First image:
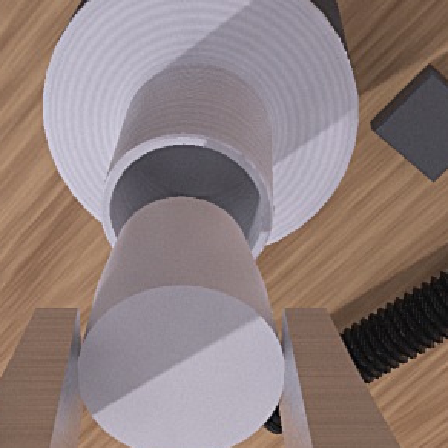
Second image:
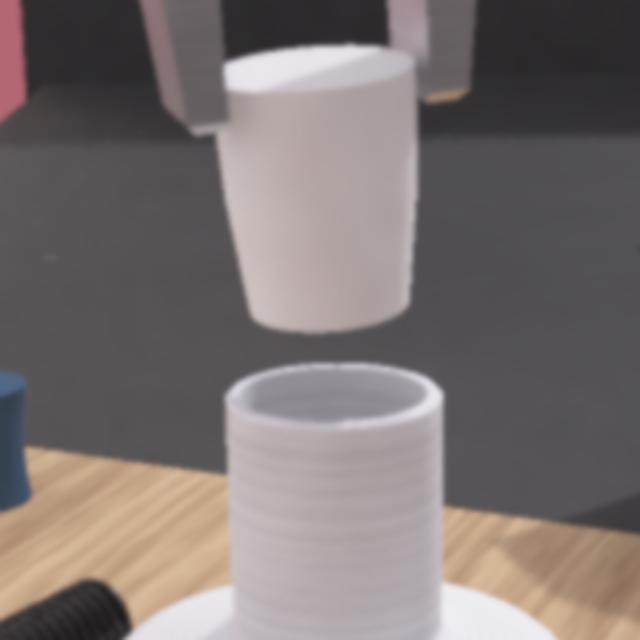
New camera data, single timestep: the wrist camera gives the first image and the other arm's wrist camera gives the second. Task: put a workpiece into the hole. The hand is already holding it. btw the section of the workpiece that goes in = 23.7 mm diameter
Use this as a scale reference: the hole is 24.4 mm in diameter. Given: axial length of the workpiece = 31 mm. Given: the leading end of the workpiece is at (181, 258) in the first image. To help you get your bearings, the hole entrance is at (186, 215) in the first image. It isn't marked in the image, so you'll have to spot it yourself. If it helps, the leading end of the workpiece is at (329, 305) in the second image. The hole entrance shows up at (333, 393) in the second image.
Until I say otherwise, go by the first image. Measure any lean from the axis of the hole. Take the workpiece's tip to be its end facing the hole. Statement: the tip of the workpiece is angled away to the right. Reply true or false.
false
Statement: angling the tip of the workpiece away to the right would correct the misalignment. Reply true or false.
true
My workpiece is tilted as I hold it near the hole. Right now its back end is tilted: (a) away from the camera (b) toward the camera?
b
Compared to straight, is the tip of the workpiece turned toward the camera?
No
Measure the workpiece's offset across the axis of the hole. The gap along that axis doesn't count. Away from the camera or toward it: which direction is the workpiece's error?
Away from the camera.
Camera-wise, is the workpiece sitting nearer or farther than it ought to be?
farther
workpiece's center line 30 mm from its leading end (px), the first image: (181, 373)
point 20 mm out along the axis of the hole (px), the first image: (176, 283)
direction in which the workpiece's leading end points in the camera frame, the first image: [-0.02, -0.48, 0.88]
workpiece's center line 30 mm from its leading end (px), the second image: (312, 72)
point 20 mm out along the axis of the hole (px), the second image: (330, 240)
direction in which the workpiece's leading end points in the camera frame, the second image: [0.09, 0.94, 0.32]
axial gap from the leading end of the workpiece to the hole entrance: 11.4 mm
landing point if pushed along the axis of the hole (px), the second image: (331, 390)
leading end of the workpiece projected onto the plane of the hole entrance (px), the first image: (186, 221)
